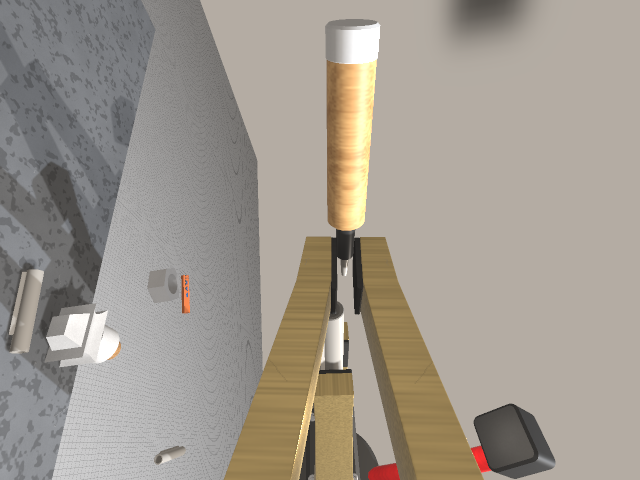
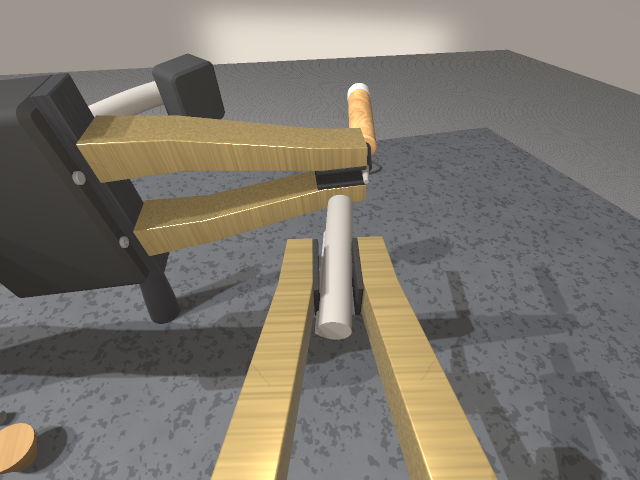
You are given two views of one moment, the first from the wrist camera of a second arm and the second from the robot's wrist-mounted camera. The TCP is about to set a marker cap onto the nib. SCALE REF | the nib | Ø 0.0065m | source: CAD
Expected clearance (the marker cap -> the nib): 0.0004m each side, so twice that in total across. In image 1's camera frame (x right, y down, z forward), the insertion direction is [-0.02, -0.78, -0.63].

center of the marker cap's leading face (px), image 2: (340, 204)
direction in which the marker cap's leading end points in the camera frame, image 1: [-0.03, -0.80, -0.60]
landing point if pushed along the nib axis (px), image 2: (340, 192)
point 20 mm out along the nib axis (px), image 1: (342, 309)
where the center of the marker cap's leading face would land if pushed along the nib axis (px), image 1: (330, 295)
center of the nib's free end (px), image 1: (344, 274)
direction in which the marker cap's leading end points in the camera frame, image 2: [0.07, -0.72, 0.69]
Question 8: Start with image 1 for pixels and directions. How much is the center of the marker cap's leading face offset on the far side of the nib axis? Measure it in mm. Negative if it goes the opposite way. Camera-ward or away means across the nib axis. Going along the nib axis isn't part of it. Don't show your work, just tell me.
-10.6
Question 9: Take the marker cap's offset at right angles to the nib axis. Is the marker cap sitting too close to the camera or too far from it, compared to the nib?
Too close
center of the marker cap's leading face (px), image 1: (330, 309)
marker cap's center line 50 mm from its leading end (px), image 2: (335, 313)
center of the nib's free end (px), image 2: (366, 181)
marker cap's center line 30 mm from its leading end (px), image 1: (330, 359)
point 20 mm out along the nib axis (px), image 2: (369, 216)
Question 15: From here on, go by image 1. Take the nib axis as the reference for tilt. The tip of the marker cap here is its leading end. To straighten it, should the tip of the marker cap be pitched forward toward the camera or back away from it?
The tip should be pitched forward toward the camera.
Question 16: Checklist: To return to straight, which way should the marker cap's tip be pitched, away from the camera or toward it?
The tip should be pitched 2° toward the camera.
